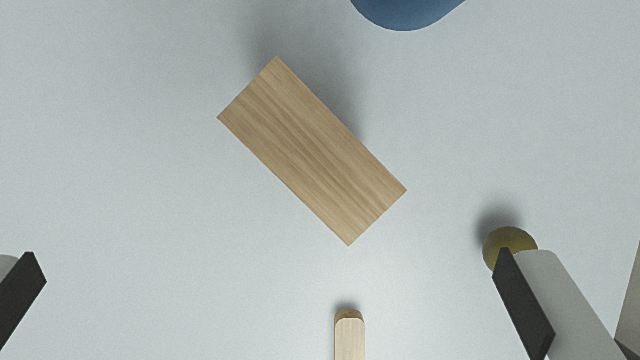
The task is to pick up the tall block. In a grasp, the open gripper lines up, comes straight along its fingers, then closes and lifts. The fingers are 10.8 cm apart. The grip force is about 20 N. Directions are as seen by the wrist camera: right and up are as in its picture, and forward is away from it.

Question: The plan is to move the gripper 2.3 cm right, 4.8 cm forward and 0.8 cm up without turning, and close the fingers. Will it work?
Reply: No
